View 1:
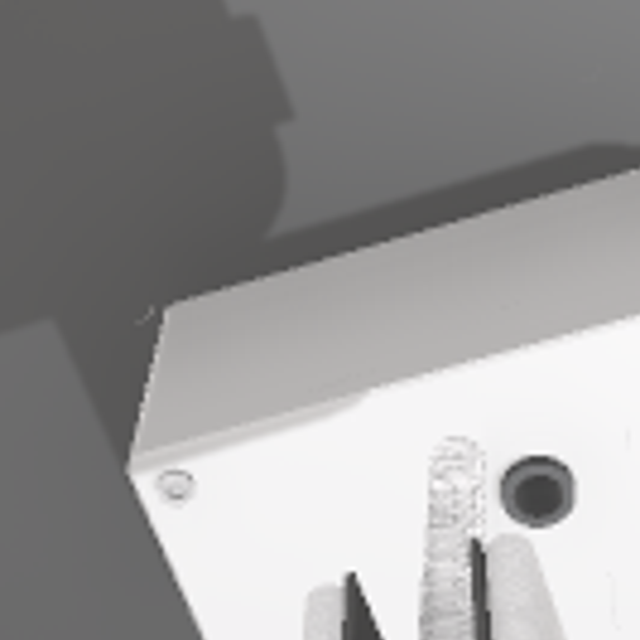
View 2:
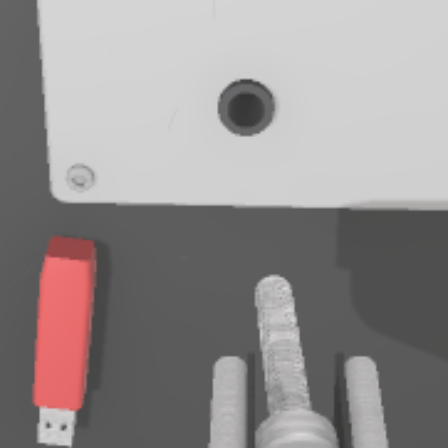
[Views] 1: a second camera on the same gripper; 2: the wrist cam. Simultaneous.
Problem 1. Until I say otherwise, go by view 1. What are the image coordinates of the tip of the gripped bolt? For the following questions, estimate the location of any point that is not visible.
[458, 457]
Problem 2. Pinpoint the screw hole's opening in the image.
[538, 496]
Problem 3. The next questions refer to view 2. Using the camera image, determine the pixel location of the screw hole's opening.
[246, 110]
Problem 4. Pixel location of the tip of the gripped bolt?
[273, 290]
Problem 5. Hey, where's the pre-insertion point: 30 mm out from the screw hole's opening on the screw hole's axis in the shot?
[244, 189]
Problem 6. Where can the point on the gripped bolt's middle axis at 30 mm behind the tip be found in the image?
[288, 400]
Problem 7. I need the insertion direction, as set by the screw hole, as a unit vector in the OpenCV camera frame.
[0.00, -0.51, 0.86]
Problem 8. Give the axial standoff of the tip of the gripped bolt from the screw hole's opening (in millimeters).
22.4 mm
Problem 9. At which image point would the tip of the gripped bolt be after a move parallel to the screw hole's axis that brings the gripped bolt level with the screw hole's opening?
[272, 225]
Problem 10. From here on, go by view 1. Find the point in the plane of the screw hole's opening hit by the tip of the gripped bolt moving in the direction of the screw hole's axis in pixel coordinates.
[451, 360]
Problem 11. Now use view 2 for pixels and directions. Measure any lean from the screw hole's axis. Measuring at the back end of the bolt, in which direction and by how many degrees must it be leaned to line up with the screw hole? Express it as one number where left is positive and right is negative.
+4°
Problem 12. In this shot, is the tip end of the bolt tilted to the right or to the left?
It's tilted to the left.
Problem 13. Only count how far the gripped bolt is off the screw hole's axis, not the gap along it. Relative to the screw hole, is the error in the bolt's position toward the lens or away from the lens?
Away from the lens
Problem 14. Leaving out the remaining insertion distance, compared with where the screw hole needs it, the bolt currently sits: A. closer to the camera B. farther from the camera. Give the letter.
B
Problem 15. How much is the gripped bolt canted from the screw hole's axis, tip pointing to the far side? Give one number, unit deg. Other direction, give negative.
0
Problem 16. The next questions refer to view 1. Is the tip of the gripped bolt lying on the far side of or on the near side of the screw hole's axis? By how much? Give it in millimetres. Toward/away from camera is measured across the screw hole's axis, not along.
near side, 20.6 mm
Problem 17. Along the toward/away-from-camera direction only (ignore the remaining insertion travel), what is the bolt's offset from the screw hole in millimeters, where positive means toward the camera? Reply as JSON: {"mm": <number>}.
{"mm": 20.6}
